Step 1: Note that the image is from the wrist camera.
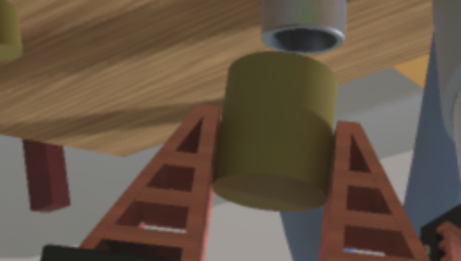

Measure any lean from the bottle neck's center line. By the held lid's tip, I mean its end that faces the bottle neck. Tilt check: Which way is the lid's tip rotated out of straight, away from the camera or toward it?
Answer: The tip is rotated 9.7° away from the camera.
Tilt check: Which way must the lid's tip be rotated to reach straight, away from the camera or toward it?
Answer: The tip must be rotated 9.7° toward the camera.
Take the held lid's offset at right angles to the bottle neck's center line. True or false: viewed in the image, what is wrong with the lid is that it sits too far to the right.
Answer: False
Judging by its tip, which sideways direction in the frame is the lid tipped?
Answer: Right
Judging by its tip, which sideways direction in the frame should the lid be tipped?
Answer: Left
